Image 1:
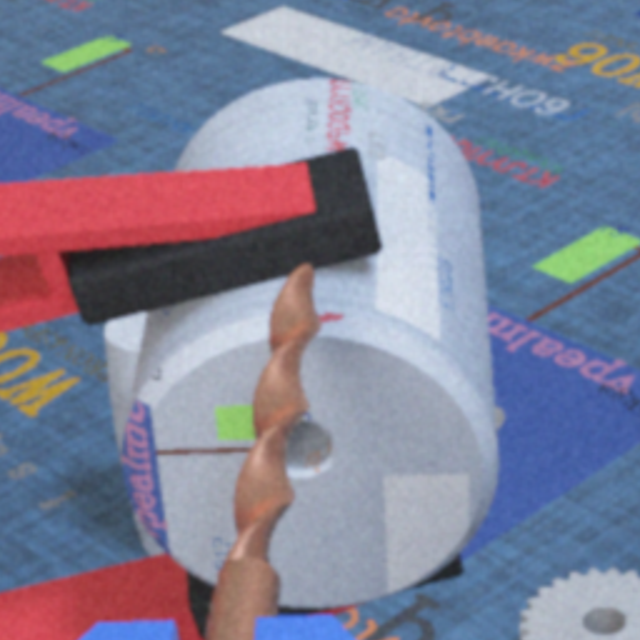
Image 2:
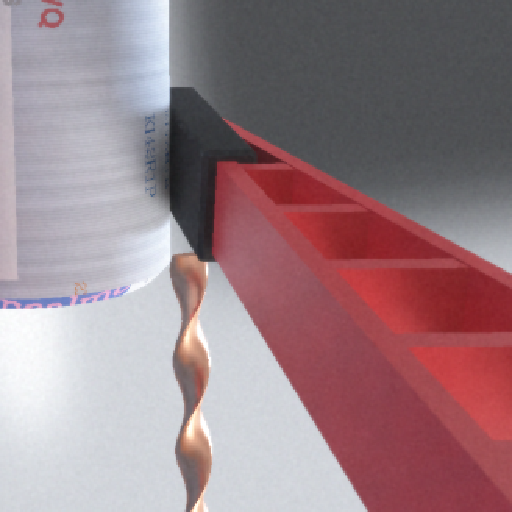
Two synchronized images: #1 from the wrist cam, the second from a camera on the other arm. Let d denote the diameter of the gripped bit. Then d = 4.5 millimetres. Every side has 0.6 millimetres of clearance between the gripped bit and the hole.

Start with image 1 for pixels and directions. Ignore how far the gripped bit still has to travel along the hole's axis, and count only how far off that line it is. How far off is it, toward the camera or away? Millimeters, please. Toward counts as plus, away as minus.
+17.8 mm
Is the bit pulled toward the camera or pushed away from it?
pulled
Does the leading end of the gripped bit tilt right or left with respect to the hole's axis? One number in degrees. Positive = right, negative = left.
3
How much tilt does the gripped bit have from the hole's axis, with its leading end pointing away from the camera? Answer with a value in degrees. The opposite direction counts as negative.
0
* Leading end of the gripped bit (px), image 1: (302, 285)
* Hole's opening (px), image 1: (300, 448)
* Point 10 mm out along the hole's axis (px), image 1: (295, 519)
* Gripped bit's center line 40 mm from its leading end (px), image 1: (245, 601)
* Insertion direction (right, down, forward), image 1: [-0.01, -0.58, 0.82]
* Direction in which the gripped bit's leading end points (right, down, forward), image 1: [0.05, -0.58, 0.81]
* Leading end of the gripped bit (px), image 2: (188, 254)
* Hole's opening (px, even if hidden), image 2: (48, 266)
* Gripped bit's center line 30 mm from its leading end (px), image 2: (194, 495)
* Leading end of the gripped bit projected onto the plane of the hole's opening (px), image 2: (188, 252)
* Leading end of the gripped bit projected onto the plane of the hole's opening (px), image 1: (302, 283)
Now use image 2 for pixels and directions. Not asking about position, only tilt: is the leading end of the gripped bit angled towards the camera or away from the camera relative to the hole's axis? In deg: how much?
Away, 3 degrees
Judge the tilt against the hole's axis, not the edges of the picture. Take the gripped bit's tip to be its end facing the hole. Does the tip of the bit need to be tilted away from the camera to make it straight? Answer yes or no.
no
